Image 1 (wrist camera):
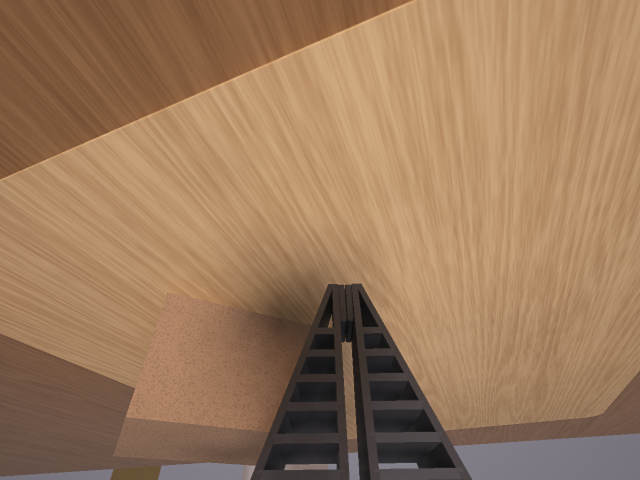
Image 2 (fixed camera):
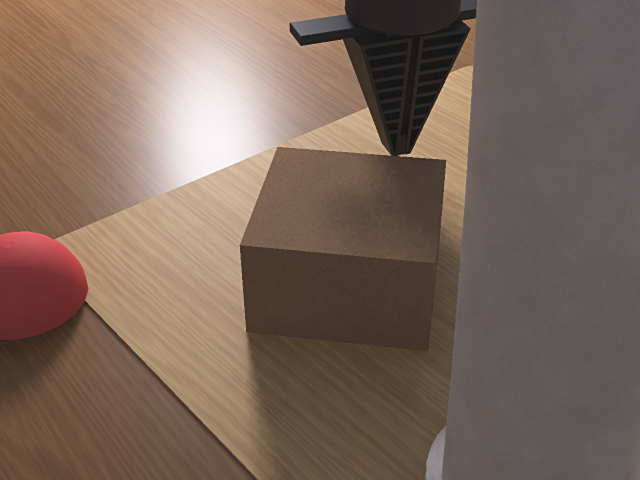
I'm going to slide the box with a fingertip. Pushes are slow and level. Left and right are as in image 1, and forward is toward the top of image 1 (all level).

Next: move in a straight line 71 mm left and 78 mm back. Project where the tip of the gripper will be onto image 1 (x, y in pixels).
[211, 371]

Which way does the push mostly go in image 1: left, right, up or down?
left

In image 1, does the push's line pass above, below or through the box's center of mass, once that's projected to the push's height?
Above it

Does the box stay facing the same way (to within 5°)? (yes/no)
no

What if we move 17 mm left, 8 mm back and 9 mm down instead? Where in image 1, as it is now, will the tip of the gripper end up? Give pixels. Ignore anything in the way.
[302, 287]
